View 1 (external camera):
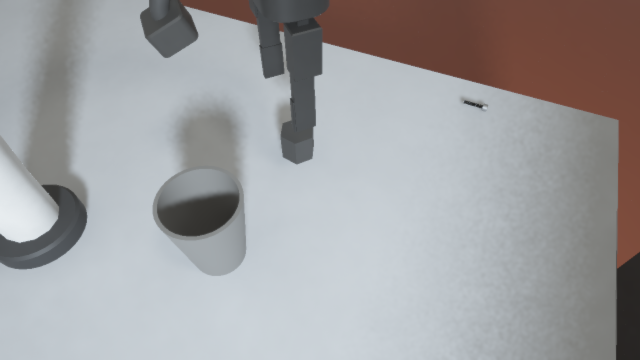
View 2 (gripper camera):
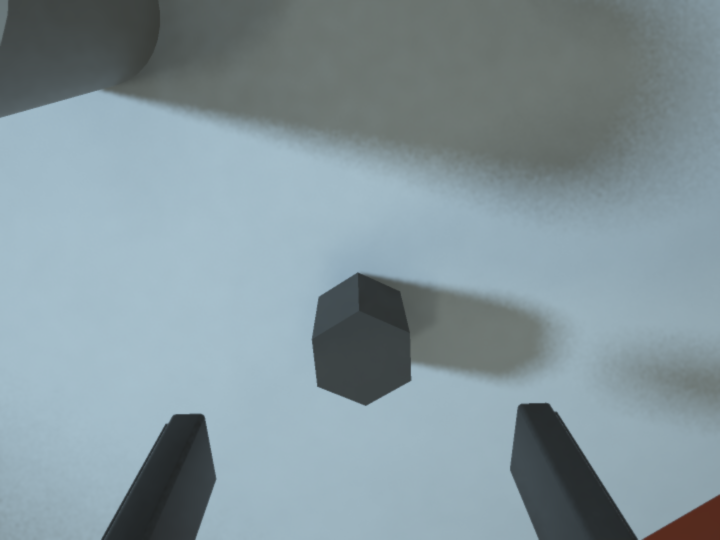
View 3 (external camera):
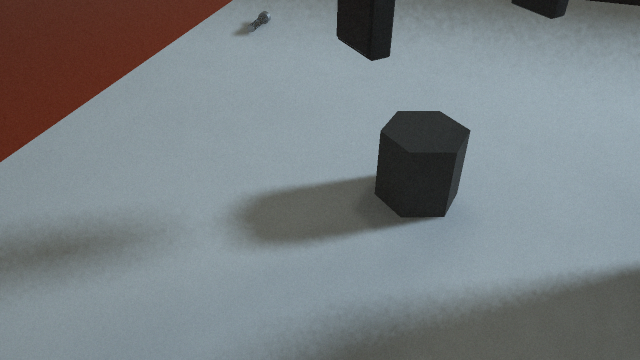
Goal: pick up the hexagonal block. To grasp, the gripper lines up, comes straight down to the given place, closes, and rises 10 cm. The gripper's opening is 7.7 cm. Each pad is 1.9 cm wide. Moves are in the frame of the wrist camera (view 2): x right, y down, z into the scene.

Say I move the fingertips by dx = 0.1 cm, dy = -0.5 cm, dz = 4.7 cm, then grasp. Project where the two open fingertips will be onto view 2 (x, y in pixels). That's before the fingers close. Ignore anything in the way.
[255, 381] and [470, 374]

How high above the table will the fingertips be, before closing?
4.0 cm

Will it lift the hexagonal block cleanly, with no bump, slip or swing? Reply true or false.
false
